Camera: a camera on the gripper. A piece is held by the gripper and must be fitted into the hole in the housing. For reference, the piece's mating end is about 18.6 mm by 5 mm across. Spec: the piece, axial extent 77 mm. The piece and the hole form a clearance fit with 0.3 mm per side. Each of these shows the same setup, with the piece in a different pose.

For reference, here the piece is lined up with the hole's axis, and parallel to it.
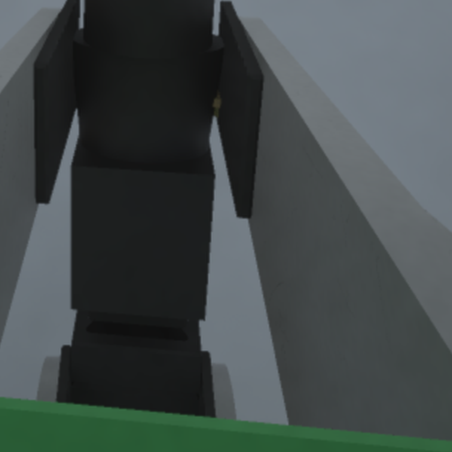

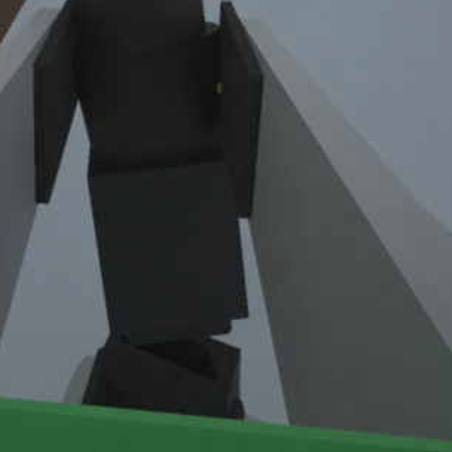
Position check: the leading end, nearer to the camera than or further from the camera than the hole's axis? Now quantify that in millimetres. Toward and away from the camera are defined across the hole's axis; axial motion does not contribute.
1.7 mm nearer
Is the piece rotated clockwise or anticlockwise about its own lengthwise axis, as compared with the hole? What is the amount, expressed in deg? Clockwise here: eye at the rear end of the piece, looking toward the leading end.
26° anticlockwise
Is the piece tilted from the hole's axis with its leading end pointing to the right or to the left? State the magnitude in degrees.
5° right
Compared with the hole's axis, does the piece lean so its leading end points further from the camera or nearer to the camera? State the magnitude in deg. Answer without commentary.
2° nearer

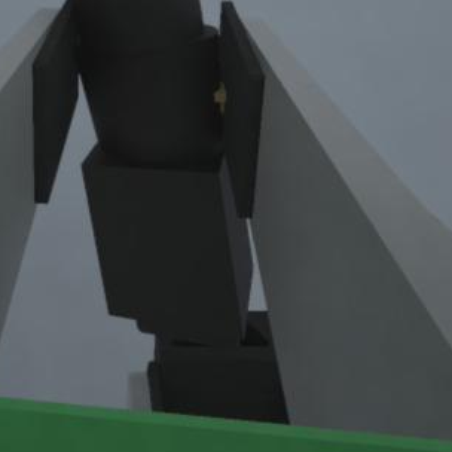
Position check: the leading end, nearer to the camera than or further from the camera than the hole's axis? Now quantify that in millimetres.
8.6 mm nearer
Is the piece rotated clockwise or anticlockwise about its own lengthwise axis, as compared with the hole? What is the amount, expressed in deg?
21° clockwise
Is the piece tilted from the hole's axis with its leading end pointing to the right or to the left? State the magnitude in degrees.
12° right
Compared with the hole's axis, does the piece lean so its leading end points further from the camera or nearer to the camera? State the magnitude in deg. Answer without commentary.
3° nearer
